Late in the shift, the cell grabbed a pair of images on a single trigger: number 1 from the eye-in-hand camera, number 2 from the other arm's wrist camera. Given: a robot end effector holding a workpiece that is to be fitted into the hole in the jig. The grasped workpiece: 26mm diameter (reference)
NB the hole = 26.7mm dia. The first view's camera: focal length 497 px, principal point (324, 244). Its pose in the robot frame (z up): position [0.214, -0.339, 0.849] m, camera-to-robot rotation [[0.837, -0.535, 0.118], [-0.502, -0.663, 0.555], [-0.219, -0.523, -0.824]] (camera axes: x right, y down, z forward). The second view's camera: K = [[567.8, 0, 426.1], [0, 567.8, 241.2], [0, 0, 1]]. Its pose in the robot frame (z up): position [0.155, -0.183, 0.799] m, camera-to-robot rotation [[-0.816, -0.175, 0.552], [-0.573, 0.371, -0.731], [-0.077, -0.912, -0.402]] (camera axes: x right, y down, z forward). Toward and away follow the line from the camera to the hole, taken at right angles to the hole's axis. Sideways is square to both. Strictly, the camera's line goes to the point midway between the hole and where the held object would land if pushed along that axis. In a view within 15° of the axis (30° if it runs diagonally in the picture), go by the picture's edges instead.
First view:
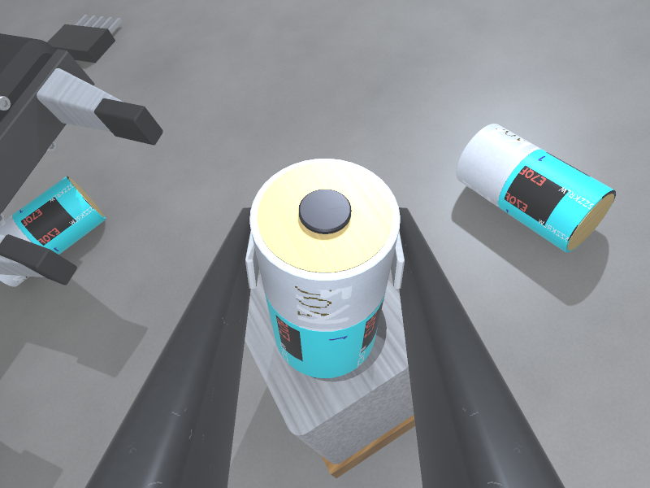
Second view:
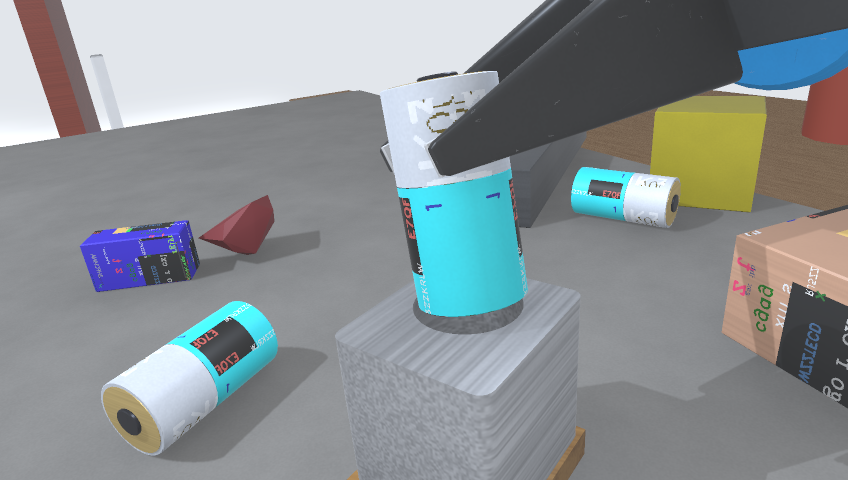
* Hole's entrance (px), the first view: (335, 330)
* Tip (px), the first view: (325, 328)
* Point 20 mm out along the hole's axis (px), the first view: (317, 297)
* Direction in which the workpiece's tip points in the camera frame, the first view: [0.00, 0.54, 0.84]
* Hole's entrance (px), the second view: (467, 303)
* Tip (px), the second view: (472, 297)
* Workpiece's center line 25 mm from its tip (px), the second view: (456, 193)
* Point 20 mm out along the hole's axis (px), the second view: (463, 227)
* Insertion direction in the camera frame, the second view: [0.08, 0.91, 0.40]
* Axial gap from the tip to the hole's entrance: 2.7 mm
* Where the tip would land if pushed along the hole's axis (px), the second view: (473, 307)
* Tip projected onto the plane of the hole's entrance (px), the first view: (327, 332)
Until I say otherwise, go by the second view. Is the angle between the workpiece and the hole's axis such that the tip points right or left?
Right
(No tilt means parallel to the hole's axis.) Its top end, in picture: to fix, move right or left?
right
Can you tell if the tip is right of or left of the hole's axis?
Right
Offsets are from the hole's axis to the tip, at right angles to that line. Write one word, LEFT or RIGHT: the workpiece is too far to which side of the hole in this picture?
RIGHT
